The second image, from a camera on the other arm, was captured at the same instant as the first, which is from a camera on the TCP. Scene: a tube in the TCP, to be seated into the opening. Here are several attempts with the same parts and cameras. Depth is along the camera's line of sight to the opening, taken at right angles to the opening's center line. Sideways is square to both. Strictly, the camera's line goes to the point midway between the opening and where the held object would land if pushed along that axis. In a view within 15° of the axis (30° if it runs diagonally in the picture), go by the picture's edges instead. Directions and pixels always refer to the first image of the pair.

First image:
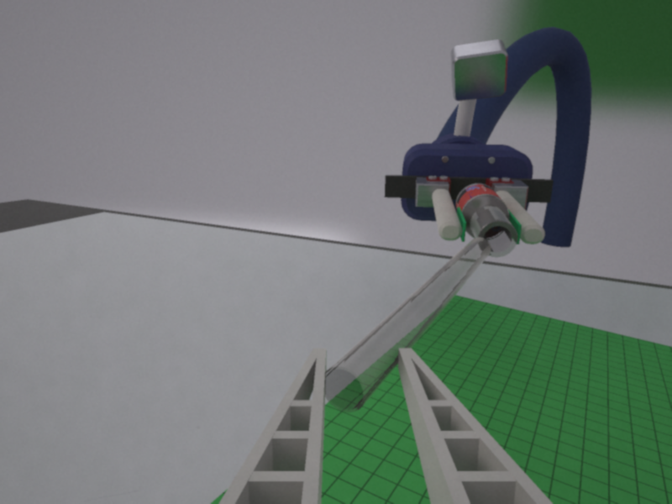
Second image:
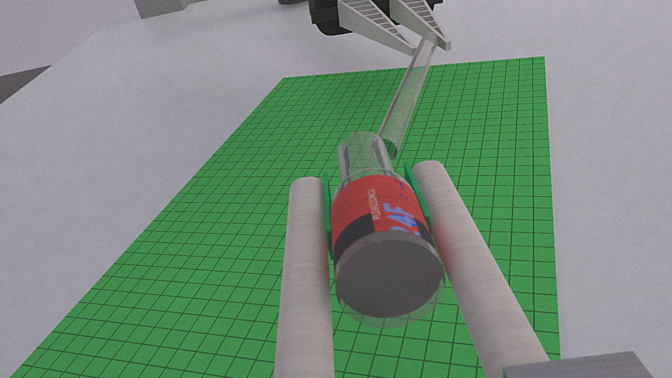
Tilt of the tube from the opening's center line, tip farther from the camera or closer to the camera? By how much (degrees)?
13° farther
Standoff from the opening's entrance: 6.8 mm

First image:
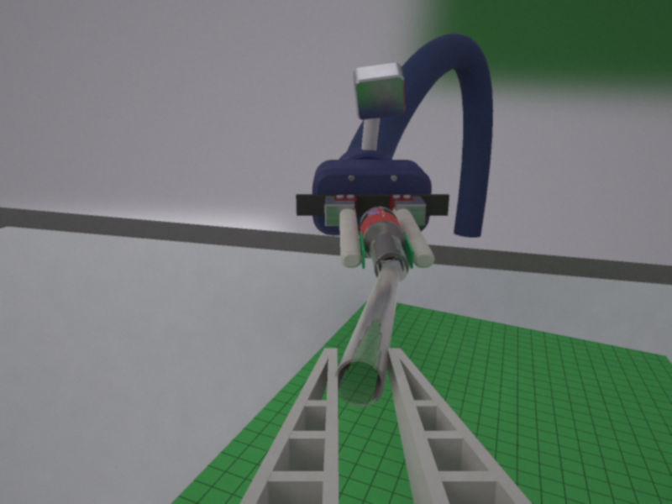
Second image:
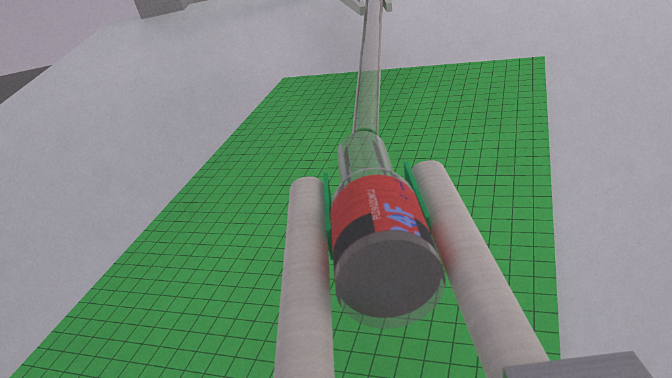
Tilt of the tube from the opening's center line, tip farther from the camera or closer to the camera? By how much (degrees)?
16° farther
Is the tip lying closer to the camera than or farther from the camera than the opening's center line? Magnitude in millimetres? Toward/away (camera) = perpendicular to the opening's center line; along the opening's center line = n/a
1.5 mm closer
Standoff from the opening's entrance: 12.6 mm

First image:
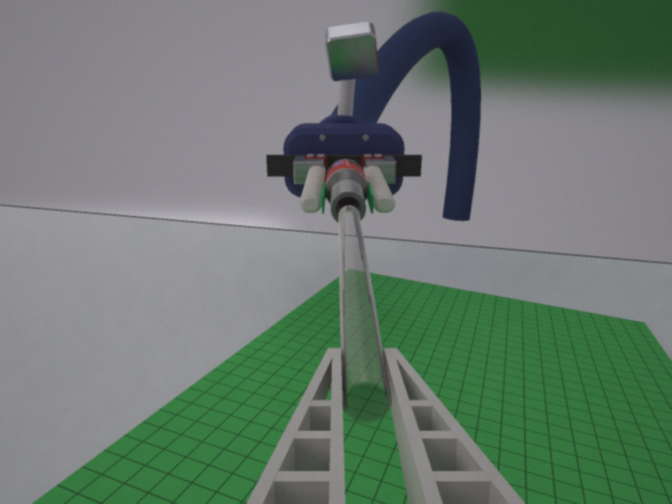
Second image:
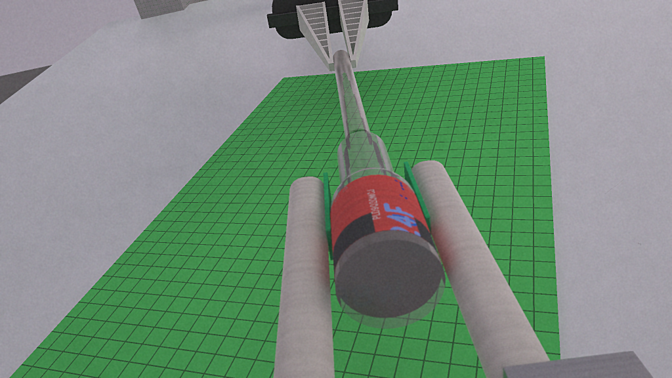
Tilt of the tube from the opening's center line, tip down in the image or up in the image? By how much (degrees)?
0°
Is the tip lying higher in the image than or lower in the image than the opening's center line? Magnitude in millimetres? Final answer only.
0.0 mm
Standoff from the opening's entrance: 12.8 mm
